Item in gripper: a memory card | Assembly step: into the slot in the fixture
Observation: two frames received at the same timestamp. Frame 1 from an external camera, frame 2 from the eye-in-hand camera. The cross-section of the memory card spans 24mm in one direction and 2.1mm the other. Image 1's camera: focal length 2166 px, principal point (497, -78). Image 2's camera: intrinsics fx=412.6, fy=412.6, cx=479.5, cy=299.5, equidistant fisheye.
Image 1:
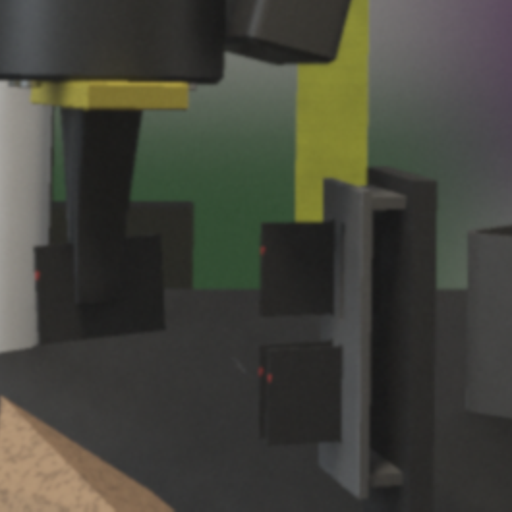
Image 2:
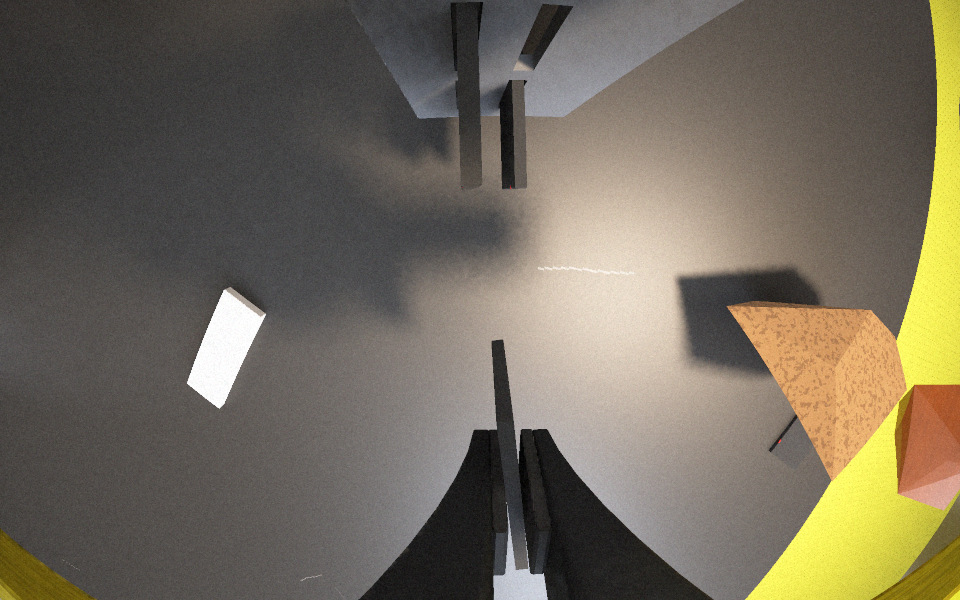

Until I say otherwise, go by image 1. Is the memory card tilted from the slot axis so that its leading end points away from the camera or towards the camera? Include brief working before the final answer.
If it were straight, the memory card would be seen about 79° from end-on
It's seen about 74° from end-on
Its back end leans 79 - 74 = 5° towards the camera, so its leading end points away from the camera
Answer: Away
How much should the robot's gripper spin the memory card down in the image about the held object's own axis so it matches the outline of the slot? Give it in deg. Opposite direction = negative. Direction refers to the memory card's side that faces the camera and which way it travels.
3
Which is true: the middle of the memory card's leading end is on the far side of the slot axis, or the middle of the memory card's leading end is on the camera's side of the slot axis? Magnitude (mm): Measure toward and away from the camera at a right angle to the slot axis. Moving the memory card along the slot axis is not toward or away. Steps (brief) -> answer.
Image 1: leading end at (162, 282), slot at (342, 271)
Image 2: leading end at (500, 372), slot at (537, 44)
Let g be the gap along the axis, d the offset away from image 1's camera, and s the offset downward in image 1
s ≈ 1.0 mm
In image 1 it looks 45.3 mm out along the axis: 0.96 g + 0.26 d = 45.3
In image 2 it looks -5.8 mm across the axis (right is positive): -1.0 d - 0.05 s = -5.8
Solving: g = 45.6 mm, d = 5.8 mm
Answer: Far side, 5.8 mm
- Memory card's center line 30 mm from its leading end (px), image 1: (44, 294)
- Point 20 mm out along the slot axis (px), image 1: (265, 274)
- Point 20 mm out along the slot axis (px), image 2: (542, 192)
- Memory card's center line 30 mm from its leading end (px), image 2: (516, 512)
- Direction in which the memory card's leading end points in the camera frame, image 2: [-0.12, -0.94, -0.31]
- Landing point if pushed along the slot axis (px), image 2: (493, 47)
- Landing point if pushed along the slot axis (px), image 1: (336, 276)
